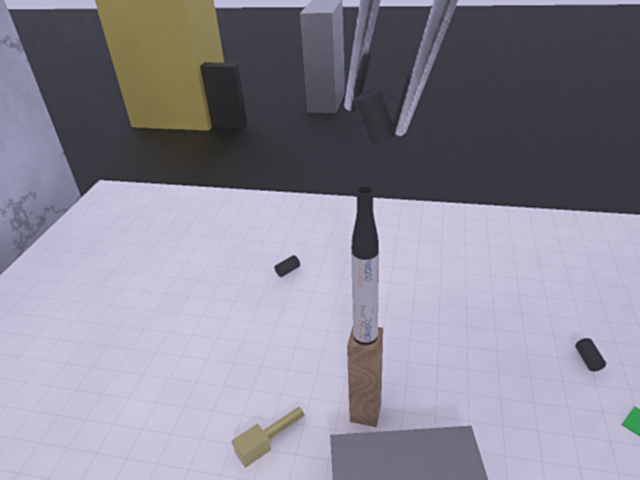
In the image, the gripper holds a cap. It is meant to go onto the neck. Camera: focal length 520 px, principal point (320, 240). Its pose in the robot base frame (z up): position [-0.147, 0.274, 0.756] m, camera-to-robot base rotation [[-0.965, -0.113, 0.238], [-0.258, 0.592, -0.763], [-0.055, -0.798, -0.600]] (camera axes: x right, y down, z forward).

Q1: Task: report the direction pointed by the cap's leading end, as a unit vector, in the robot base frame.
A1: [-0.36, 0.07, -0.93]

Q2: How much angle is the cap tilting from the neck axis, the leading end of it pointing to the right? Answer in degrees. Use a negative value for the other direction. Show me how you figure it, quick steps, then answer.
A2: Leading end at (382, 138)
20 mm back along its center line: (370, 104)
If it were straight, that would be at (383, 104)
The difference has a component of 12.7 px to the left
At about 1.85 px/mm, that's 12.7 / 1.85 = 6.9 mm
Its upper end leans asin(6.9 / 20) = 20° that way, so its leading end points to the right
So: 20

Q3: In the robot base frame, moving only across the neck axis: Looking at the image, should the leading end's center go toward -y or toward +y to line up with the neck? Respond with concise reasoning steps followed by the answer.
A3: Move to the right ≈ -10.1 mm, along [-0.98, -0.17, 0.00]
Move further from the camera ≈ -3.5 mm, along [0.17, -0.98, 0.00]
y: -10.1 × -0.17 + -3.5 × -0.98 = 5.1 mm
So: +y

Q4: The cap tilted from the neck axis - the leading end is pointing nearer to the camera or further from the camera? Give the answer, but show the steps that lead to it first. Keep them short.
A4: If it were straight, the cap would be seen about 64° from end-on
It's seen about 73° from end-on
Its upper end leans 73 - 64 = 9° further from the camera, so its leading end points nearer to the camera
So: Nearer

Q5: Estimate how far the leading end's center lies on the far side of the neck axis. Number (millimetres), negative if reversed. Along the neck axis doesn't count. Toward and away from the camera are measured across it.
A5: 3.5

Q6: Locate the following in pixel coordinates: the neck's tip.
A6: (364, 190)

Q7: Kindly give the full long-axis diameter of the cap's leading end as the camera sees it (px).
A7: 29

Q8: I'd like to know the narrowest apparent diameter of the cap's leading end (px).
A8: 8

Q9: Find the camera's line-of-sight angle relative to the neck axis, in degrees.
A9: 58

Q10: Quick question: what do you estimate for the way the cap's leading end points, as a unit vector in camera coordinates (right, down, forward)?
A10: [0.38, 0.83, 0.42]

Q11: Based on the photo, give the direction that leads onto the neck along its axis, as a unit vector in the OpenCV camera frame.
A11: [0.05, 0.80, 0.60]

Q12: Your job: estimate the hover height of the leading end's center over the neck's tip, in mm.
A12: 32.1

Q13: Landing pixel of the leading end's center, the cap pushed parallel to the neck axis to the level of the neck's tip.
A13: (381, 187)

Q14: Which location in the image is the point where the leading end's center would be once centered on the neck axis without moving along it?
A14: (364, 141)

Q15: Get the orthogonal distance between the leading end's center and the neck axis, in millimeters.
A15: 10.7
